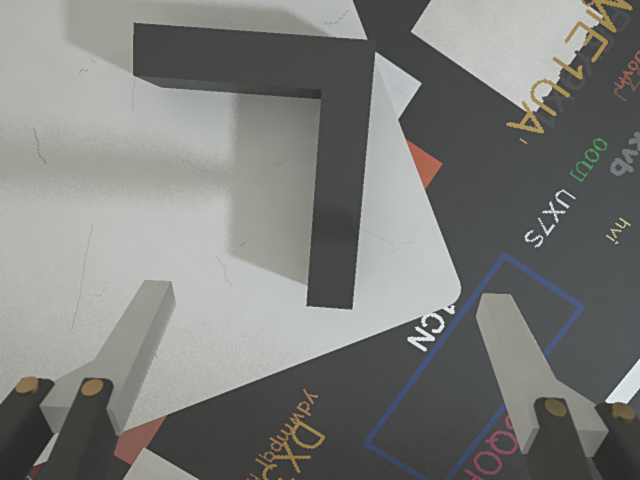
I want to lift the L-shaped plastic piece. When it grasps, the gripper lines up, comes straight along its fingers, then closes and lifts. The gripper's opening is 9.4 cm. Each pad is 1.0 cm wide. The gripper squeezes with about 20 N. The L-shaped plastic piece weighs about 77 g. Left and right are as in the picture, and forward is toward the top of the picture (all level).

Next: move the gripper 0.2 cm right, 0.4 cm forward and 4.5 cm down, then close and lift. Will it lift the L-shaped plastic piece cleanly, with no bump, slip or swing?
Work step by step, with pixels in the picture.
Open fingertips: (215, 253) and (449, 262)
Their height above the table: 1.9 cm
Way in: clear.
The fingers overlap it by 1.3 cm from their tips.
Width at the pads: 1.8 cm
Once gripped, the pads press on it head-on.
Weight: about 77 g
Center of mass: (297, 132)
The pads can hold that.
Answer: Yes

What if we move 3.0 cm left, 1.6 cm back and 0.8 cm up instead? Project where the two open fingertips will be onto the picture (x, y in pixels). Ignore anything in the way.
(67, 352) and (382, 365)

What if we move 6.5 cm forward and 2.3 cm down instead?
(186, 87) and (468, 97)
